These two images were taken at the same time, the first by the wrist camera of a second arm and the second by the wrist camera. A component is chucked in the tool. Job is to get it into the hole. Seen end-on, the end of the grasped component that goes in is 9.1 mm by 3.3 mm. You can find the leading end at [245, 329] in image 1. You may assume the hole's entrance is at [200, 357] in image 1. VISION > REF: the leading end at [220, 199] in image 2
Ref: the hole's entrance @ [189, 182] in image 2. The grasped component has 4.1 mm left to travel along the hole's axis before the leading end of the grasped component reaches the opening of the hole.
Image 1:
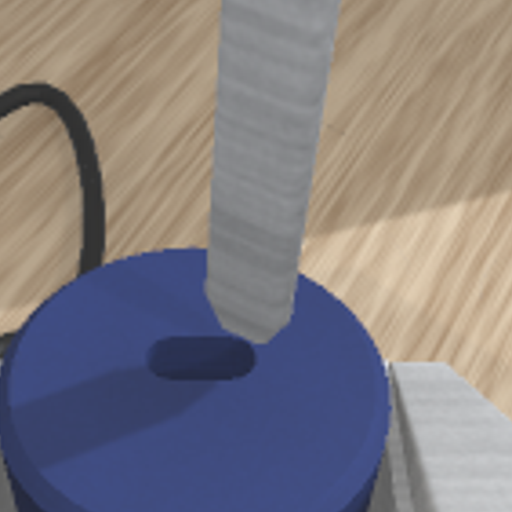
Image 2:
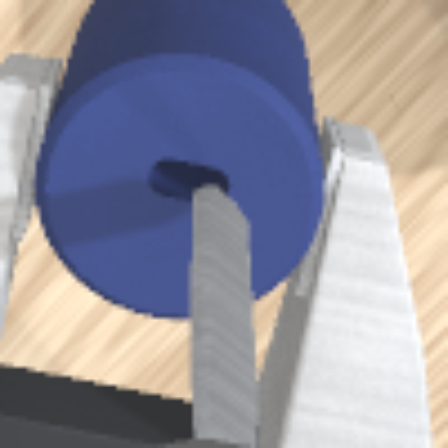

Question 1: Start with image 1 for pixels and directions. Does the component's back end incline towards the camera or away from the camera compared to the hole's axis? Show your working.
Leading end at [245, 329]
30 mm back along its center line: [271, 74]
If it were straight, that would be at [261, 66]
The difference has a component of 6.7 px towards the camera
At about 7.98 px/mm, that's 6.7 / 7.98 = 0.8 mm
Its back end leans asin(0.8 / 30) = 2° that way, so its leading end points away from the camera
Final answer: Towards
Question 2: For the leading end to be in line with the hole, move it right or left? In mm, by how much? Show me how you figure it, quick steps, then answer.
Leading end at [245, 329], hole at [200, 357]
Gap along the axis ≈ 4.1 mm
Pushed straight in, it lands at [243, 356]
Its miss has a component of 42.6 px right
Scale that way ≈ 9.62 px/mm
Offset = 42.6 / 9.62 = 4.4 mm
Final answer: Left, 4.4 mm
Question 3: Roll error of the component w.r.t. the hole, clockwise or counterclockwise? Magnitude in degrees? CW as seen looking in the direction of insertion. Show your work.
Across its leading end, its midline runs from [221, 318] to [268, 340]
Matched to the hole, that would run from [218, 329] to [271, 330]
So it's rolled about 31° clockwise
Final answer: Clockwise, 31°
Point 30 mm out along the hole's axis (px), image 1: [203, 113]
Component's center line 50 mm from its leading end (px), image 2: [224, 403]
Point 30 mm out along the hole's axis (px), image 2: [182, 279]
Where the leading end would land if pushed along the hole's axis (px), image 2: [220, 187]
